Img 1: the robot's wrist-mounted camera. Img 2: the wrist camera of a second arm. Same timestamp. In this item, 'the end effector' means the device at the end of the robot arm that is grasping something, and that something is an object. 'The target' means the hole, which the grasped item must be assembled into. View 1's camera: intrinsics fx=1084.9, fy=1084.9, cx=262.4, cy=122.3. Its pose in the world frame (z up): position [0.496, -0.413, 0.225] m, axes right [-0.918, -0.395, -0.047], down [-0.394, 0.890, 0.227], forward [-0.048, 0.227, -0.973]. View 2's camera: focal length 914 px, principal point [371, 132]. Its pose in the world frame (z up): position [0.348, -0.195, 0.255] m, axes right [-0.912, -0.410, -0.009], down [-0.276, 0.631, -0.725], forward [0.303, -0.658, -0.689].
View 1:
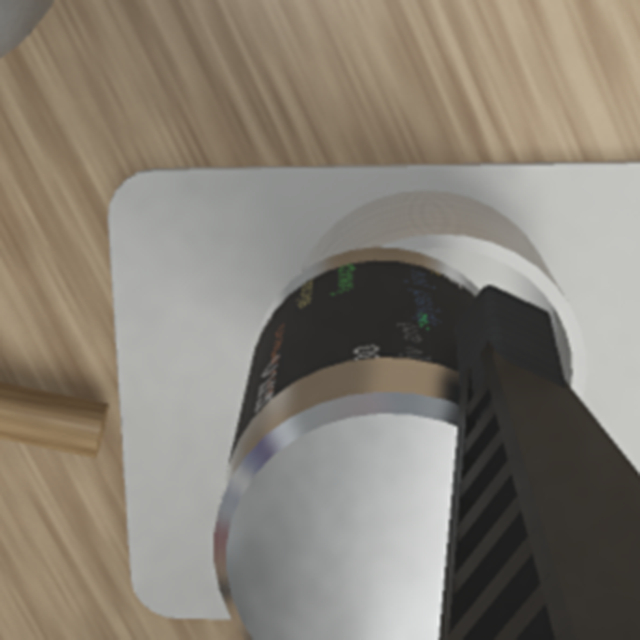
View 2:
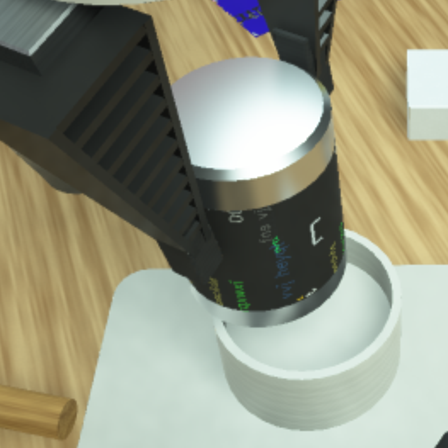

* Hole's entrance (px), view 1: [437, 374]
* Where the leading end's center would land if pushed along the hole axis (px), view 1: [378, 347]
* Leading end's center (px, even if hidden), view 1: [381, 364]
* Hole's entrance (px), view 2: [306, 295]
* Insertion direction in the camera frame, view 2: [0.01, 0.72, 0.69]
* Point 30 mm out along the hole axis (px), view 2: [300, 230]

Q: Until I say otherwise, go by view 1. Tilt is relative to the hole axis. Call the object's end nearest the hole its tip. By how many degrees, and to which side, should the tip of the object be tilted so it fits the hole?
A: 1.9° to the left

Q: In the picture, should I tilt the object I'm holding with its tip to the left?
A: Yes
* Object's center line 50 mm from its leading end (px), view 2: [244, 143]

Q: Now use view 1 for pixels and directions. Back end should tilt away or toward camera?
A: away

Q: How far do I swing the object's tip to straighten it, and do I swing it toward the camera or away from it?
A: 1.6°, toward the camera
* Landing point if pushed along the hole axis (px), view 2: [270, 281]
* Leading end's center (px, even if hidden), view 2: [268, 265]
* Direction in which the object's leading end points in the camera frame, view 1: [0.08, -0.21, 0.97]

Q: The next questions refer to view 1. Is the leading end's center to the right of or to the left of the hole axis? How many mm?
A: Left, 10.1 mm
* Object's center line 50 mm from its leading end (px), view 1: [388, 515]

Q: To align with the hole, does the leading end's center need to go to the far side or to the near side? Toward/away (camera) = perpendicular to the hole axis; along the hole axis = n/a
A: Far side

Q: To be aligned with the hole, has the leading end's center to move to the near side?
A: No
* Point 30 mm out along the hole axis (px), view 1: [457, 456]
